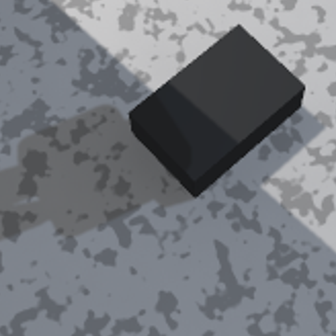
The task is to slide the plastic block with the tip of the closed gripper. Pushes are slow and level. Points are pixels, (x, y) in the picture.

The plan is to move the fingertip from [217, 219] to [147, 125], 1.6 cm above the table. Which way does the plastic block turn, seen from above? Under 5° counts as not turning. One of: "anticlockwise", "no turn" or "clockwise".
clockwise
